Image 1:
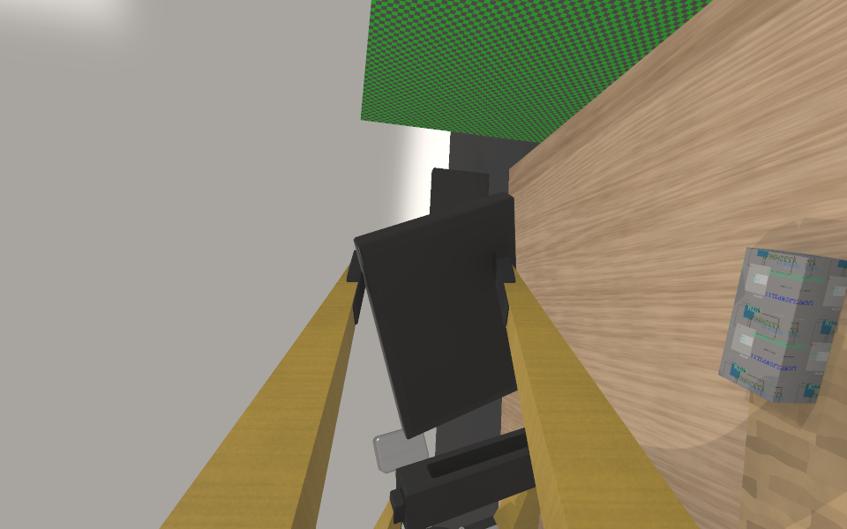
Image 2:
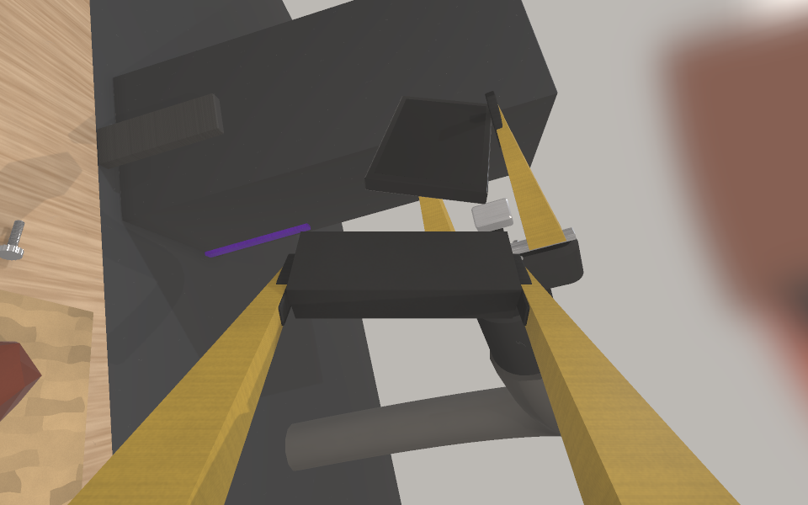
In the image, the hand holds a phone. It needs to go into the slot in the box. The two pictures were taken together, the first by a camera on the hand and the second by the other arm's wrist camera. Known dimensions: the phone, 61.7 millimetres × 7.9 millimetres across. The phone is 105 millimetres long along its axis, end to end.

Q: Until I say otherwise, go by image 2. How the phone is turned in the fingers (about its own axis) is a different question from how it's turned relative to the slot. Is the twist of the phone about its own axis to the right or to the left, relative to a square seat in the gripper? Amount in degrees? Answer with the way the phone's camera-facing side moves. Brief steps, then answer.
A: Across its tip, its midline runs from [365, 184] to [485, 198]
Square in the fingers, that would run from [371, 204] to [484, 176]
So it's rolled about 24° to the right
=> right, 24°

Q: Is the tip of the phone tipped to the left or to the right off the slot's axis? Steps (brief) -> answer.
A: Tip at [424, 191]
50 mm back along its center line: [436, 143]
If it were straight, that would be at [421, 138]
The difference has a component of 14.9 px to the right
At about 1.71 px/mm, that's 14.9 / 1.71 = 8.7 mm
Its rear end leans asin(8.7 / 50) = 10° that way, so its tip points to the left
=> left

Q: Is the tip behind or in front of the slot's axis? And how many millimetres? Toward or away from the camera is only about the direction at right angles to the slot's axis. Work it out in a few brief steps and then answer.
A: Image 2: tip at [424, 191], slot at [391, 245]
Image 1: tip at [462, 408], slot at [482, 454]
Let g be the gap along the axis, d the offset away from image 2's camera, and s the offset to the right in image 2
s ≈ 15.5 mm
In image 2 it looks 27.4 mm out along the axis: 0.71 g - 0.7 d + 0.04 s = 27.4
In image 1 it looks -11.3 mm across the axis (right is positive): 0.51 d - 0.86 s = -11.3
Solving: g = 41.6 mm, d = 4.0 mm
=> behind, 4.0 mm

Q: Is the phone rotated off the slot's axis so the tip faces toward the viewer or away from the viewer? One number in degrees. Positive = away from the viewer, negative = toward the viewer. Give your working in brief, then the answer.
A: Tip at [424, 191]
50 mm back along its center line: [436, 143]
If it were straight, that would be at [421, 138]
The difference has a component of 5.1 px away from the viewer
At about 1.52 px/mm, that's 5.1 / 1.52 = 3.4 mm
Its rear end leans asin(3.4 / 50) = 4° that way, so its tip points toward the viewer
=> -4
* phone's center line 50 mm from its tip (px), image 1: [452, 331]
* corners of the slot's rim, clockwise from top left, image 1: [425, 465], [526, 432], [535, 444], [432, 479]
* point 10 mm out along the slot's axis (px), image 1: [483, 441]
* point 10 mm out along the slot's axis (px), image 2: [391, 229]
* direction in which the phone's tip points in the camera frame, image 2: [-0.18, 0.66, -0.73]
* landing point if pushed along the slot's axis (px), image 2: [427, 251]
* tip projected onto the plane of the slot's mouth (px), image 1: [459, 468]

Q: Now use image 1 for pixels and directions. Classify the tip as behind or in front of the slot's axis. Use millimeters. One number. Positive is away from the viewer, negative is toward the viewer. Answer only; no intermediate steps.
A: -11.0

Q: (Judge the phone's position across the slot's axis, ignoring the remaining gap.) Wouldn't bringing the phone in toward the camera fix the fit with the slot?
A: No
